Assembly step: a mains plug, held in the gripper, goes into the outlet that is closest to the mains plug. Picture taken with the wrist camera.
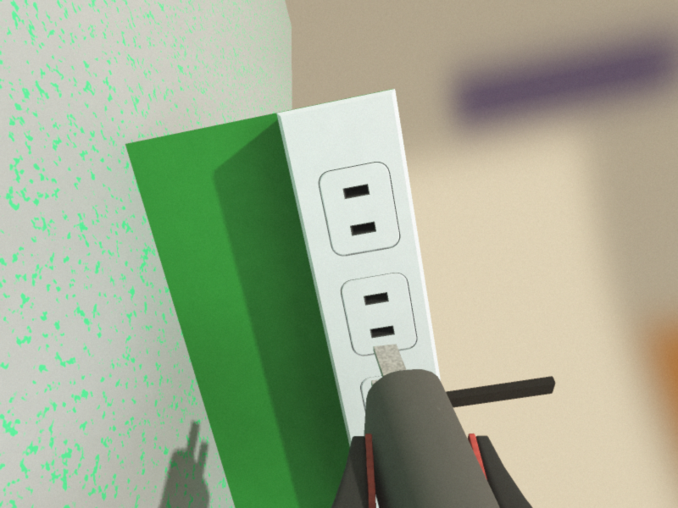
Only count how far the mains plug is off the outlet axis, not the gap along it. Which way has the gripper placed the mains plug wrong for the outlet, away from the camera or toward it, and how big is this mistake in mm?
Toward the camera, 1 mm.
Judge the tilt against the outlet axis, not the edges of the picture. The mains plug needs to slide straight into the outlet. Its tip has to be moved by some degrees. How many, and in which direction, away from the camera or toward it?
17 degrees, away from the camera.
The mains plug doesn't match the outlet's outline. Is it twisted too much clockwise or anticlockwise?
clockwise
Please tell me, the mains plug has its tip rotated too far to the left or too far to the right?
Too far to the left.
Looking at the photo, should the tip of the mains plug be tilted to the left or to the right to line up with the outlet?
To the right.
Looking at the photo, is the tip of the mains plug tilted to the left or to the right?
To the left.
